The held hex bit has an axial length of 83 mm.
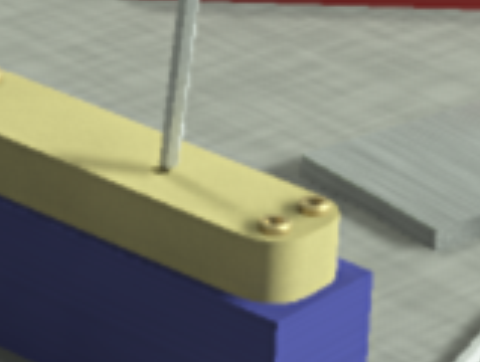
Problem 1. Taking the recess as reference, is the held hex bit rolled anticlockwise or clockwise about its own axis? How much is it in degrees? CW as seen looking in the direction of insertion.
Unclear from this view: probably between 22° clockwise and 44° anticlockwise. A closer look or another angle would help.
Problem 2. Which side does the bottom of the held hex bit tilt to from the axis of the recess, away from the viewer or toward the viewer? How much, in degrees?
Toward, 2°
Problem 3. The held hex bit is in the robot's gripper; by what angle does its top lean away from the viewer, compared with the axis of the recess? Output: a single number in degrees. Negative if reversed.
+2
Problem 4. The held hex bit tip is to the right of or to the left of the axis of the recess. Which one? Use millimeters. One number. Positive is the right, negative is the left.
+2
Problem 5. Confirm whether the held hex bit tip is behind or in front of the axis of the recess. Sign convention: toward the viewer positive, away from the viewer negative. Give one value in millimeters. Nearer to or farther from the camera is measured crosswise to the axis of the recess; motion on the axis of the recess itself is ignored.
+1
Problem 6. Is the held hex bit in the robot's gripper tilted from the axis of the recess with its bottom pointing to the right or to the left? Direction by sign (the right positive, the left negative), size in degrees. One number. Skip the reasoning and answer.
-4
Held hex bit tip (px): [168, 165]
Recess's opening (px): [159, 169]
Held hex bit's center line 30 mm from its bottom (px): [187, 9]
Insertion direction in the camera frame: [-0.06, 0.92, 0.39]
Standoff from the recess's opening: 2 mm
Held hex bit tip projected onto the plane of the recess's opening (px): [168, 173]
